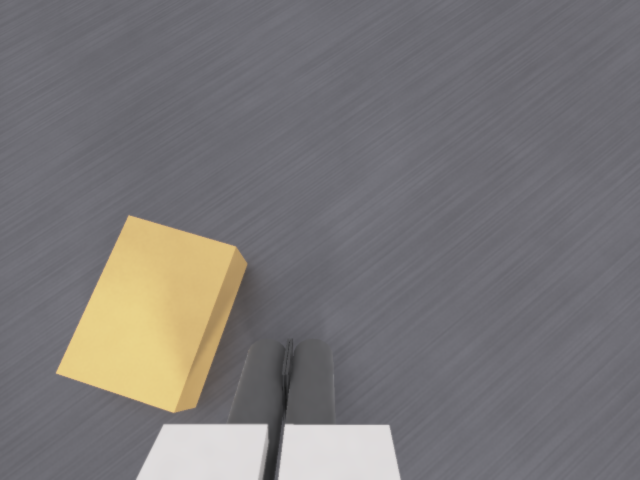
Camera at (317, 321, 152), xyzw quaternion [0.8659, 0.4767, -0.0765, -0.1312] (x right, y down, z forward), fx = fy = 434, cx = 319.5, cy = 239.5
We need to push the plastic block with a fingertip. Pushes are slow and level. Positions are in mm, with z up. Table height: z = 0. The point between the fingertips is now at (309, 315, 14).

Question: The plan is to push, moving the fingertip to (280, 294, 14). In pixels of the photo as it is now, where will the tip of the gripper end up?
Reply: (186, 320)

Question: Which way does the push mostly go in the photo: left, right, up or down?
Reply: left

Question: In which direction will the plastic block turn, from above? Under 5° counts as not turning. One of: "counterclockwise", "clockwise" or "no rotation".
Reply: no rotation
